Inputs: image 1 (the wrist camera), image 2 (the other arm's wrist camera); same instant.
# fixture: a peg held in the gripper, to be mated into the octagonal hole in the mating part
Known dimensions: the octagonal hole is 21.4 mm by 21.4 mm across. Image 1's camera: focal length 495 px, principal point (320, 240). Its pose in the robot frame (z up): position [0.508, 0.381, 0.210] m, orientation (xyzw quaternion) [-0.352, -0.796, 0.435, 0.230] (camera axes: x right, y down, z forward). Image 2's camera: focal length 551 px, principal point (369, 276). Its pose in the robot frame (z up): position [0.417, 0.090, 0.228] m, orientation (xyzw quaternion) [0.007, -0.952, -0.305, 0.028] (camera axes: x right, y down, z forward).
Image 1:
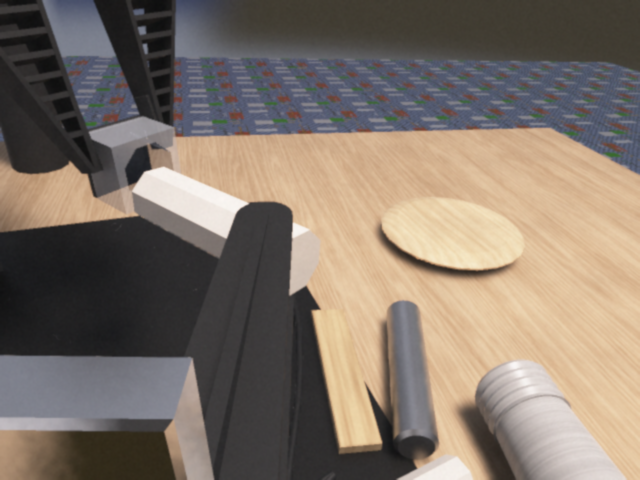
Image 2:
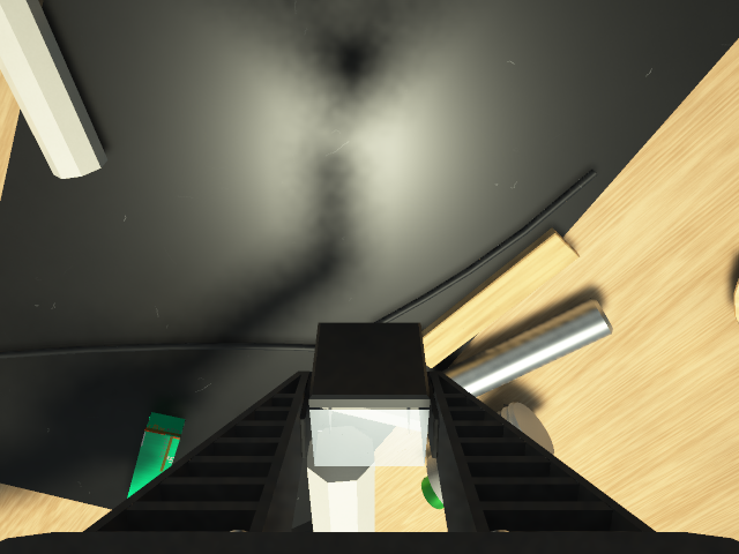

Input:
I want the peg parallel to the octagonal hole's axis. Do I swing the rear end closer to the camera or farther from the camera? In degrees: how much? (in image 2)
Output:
0.0°
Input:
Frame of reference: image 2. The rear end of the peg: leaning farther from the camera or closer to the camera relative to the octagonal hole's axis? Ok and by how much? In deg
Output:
0.0°
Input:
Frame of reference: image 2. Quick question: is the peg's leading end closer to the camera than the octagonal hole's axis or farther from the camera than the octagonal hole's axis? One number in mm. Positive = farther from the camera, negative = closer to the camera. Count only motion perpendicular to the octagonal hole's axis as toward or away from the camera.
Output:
2.6
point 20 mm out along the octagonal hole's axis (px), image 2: (369, 468)
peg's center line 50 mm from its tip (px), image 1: (250, 239)
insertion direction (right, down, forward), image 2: [0.00, -0.83, -0.56]
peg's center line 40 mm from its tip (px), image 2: (343, 529)
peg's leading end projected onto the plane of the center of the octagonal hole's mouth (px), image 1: (132, 182)
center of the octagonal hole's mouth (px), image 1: (150, 170)
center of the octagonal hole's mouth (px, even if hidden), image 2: (369, 423)
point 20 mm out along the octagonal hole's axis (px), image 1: (182, 184)
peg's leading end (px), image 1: (156, 194)
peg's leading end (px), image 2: (340, 452)
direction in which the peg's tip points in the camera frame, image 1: [-0.78, -0.34, 0.52]
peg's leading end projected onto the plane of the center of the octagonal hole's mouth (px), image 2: (338, 417)
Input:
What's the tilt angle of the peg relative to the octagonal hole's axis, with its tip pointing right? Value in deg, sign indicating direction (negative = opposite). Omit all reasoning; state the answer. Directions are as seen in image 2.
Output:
0.0
